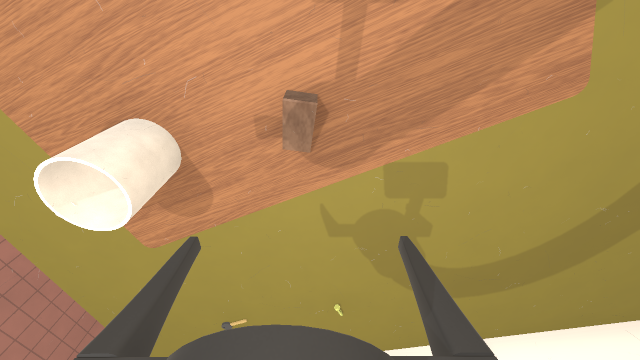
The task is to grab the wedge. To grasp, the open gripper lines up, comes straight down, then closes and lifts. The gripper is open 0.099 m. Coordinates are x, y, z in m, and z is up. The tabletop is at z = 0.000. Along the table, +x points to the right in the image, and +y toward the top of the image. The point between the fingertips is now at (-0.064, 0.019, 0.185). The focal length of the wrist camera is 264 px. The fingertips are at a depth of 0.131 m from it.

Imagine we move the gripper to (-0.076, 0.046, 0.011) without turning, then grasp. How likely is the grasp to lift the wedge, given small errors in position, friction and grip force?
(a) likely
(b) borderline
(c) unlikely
a

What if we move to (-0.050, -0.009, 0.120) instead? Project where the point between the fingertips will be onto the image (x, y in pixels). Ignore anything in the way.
(324, 207)

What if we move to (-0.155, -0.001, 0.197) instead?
(115, 289)
